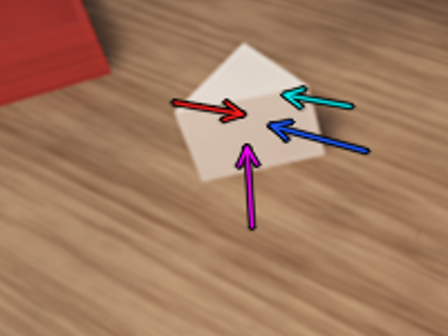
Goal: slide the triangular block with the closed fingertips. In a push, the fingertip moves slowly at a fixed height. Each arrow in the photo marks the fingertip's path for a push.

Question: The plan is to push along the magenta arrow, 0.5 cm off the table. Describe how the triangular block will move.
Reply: It slides, and turns clockwise by about 50° (seen from above).
